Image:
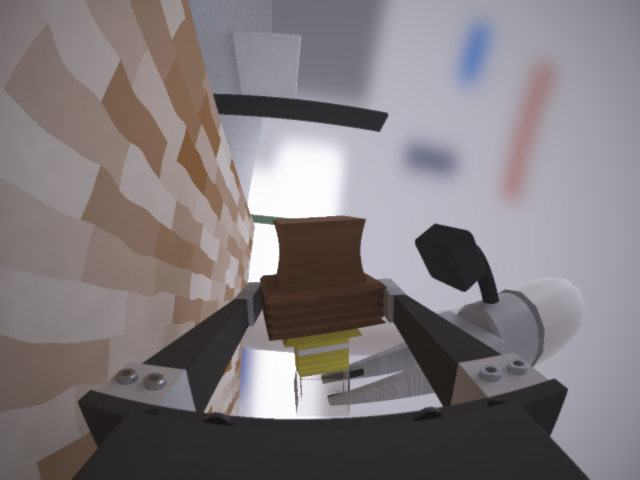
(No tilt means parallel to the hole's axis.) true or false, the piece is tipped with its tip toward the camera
false

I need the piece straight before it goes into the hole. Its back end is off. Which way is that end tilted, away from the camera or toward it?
Toward the camera.

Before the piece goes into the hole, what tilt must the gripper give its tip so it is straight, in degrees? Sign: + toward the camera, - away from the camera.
+2°

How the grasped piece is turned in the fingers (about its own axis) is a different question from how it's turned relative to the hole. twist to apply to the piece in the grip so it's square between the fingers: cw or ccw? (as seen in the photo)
cw

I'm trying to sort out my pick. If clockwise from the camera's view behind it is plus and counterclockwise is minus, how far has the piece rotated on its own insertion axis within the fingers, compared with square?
-14°

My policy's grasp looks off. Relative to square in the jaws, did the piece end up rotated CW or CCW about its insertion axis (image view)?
CCW

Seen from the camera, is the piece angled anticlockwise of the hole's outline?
Yes

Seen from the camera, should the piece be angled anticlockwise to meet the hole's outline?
No

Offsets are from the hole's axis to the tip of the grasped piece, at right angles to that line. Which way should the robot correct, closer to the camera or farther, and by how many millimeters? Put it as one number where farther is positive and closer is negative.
+32.8 mm

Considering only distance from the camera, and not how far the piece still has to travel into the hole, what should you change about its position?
Move it farther from the camera

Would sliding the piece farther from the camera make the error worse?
No
